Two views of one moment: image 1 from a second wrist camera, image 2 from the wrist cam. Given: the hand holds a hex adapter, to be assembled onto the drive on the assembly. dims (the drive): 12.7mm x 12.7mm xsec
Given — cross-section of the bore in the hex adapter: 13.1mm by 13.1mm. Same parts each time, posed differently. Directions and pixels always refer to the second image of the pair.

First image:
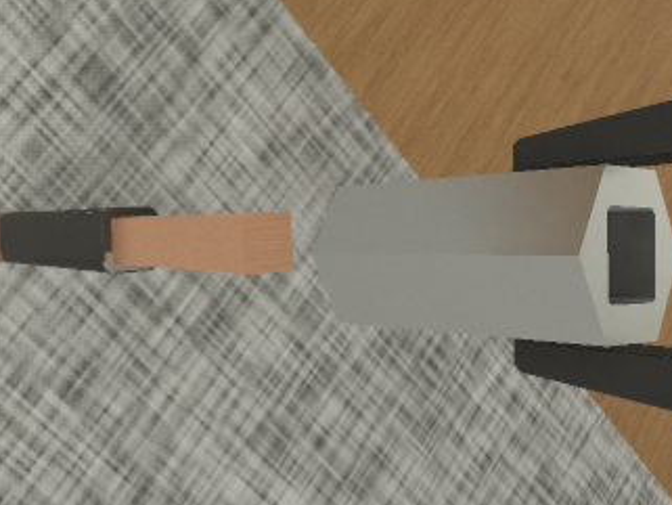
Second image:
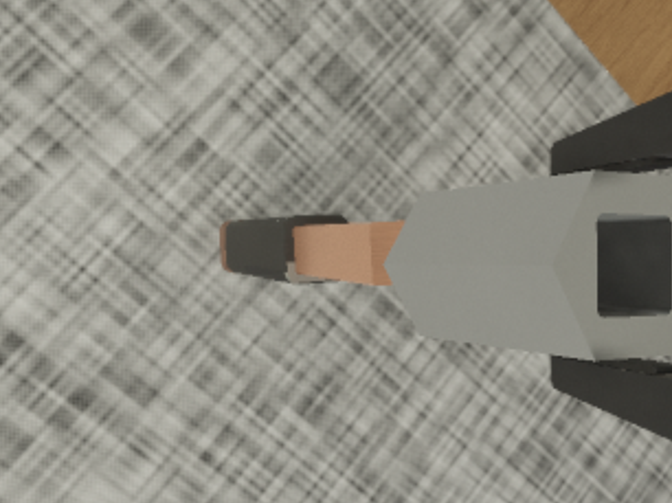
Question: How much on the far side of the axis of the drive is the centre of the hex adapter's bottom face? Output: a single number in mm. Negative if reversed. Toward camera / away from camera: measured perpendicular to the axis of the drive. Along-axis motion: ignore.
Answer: -2

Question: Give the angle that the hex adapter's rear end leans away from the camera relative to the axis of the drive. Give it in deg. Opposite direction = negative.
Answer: +7

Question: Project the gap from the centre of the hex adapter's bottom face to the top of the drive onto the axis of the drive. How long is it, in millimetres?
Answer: 29 mm

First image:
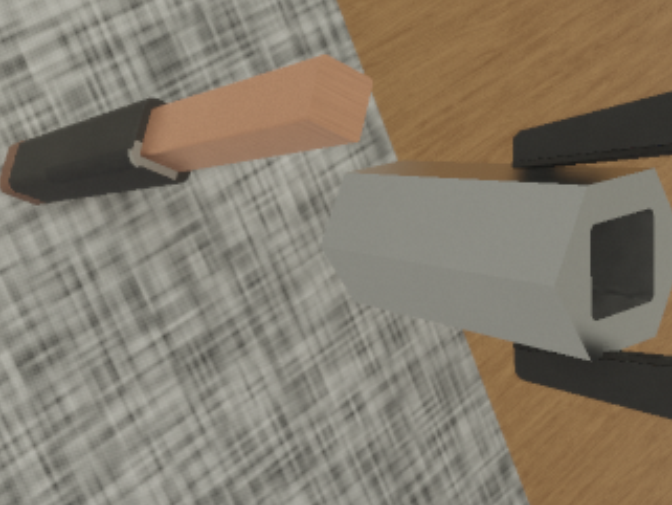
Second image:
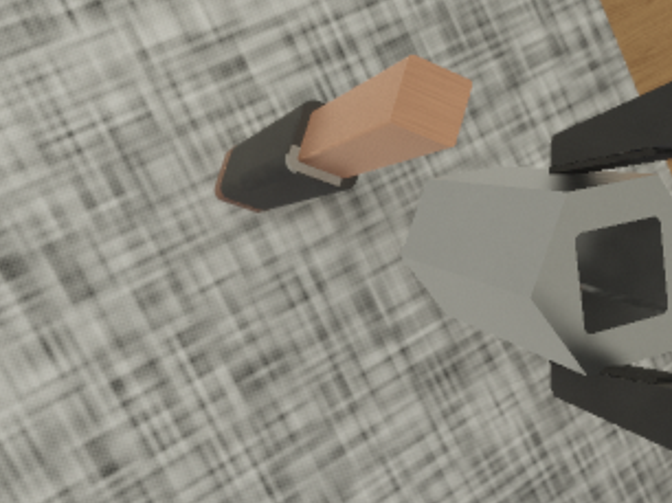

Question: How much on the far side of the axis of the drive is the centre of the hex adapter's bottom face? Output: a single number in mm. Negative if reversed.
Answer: +1

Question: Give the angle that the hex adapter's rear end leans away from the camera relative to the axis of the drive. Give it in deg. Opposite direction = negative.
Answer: -2

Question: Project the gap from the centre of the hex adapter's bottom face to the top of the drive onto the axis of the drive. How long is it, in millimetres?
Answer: 2 mm

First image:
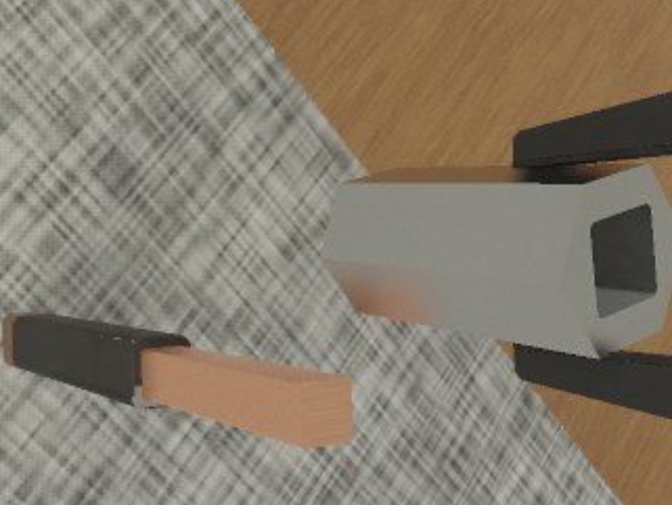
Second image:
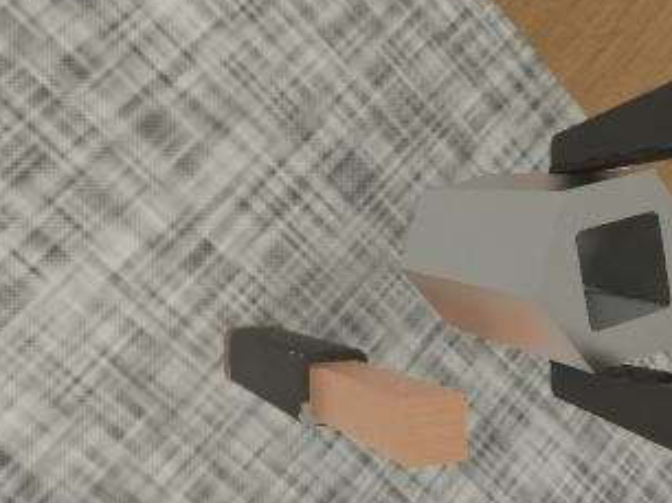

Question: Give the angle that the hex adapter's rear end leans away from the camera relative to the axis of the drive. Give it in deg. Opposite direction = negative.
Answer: +1

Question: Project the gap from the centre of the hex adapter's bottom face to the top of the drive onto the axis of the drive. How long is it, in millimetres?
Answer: 11 mm

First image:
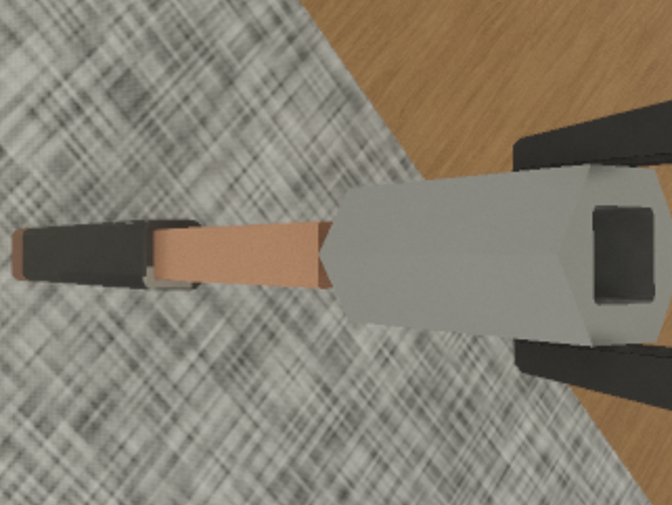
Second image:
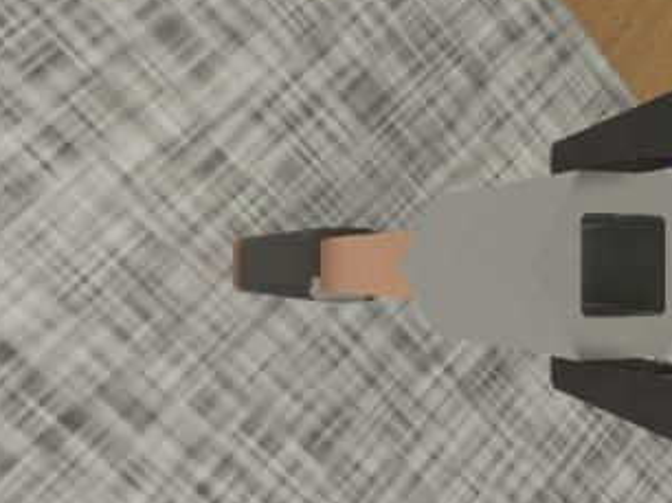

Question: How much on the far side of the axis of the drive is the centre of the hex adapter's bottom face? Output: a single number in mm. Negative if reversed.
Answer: 0

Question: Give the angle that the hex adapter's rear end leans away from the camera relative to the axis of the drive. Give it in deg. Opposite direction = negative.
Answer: 0

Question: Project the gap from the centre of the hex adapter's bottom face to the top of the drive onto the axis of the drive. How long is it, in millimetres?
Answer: 8 mm

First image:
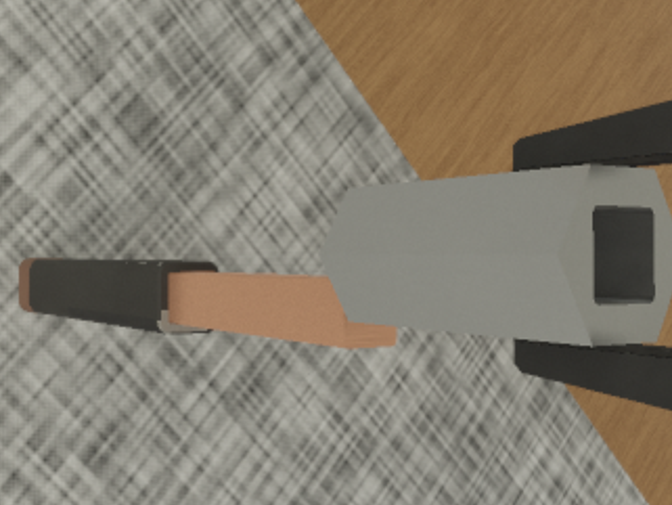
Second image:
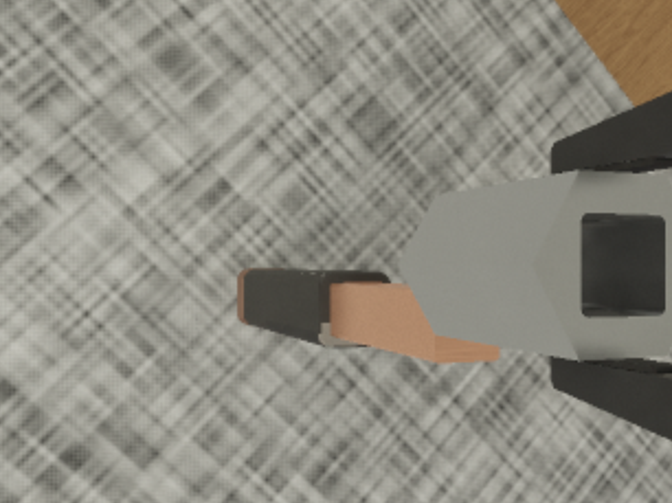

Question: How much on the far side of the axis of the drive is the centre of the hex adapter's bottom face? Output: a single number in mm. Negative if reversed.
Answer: -1

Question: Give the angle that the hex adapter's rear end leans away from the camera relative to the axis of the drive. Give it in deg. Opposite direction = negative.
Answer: 0

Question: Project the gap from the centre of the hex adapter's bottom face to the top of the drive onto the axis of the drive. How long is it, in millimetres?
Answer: 2 mm

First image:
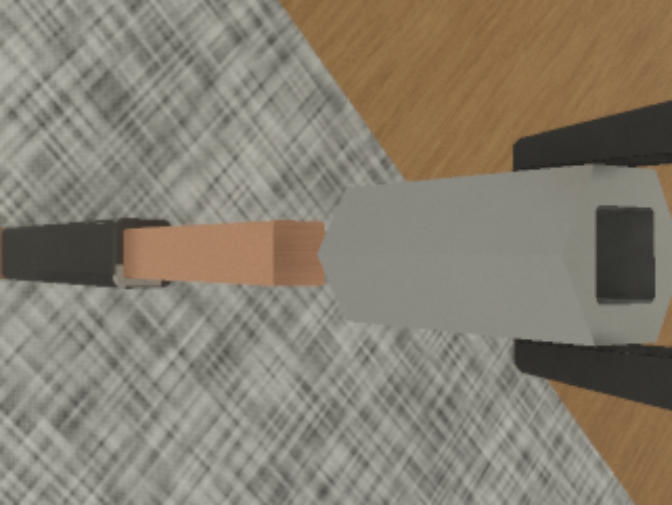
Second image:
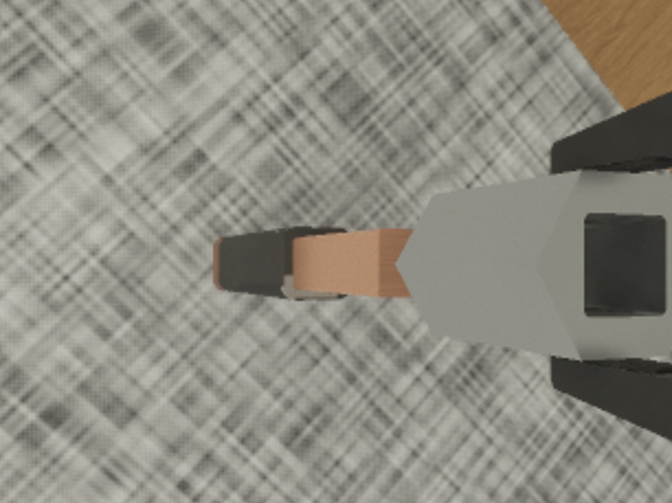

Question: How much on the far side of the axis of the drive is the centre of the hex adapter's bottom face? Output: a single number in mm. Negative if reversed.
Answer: +5

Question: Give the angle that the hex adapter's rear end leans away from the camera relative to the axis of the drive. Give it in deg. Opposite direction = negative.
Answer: +1

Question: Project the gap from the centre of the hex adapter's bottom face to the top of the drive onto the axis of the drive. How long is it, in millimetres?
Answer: 14 mm
